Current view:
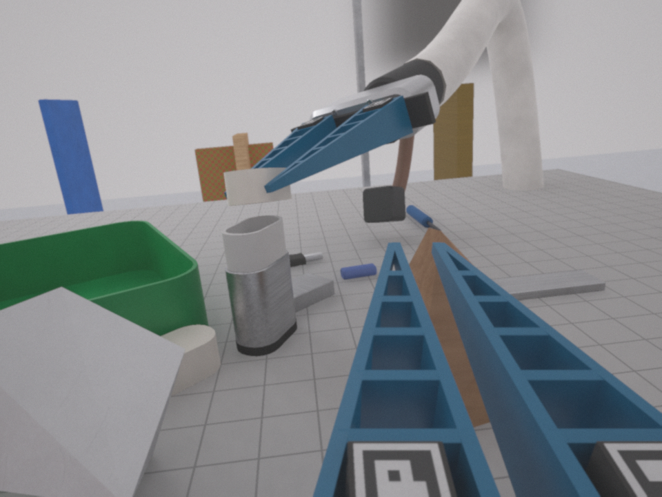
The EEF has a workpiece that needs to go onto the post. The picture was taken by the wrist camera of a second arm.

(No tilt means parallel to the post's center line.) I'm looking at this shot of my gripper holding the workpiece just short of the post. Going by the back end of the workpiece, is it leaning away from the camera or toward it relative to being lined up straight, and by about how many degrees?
Away from the camera, 10.0°

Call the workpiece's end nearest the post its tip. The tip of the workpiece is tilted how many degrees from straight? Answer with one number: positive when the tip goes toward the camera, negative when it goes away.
+10.0°

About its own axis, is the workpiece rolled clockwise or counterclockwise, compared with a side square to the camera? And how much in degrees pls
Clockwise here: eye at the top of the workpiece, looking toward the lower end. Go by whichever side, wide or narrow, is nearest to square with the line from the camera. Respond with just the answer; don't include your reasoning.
34.2° clockwise

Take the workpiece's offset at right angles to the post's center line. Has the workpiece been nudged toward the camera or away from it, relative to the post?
Away from it

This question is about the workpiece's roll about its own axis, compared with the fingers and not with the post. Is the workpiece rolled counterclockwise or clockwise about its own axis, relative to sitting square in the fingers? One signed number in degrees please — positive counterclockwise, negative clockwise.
14.0

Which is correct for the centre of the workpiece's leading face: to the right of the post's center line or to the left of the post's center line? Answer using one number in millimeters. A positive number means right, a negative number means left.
6.2

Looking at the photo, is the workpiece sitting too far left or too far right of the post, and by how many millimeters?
Too far right, 6.2 mm
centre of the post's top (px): [253, 224]
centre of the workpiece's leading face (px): [261, 202]
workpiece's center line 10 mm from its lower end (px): [259, 185]
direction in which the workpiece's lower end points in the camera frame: [0.10, 0.99, 0.13]
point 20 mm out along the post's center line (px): [248, 189]
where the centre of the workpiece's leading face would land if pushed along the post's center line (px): [262, 213]
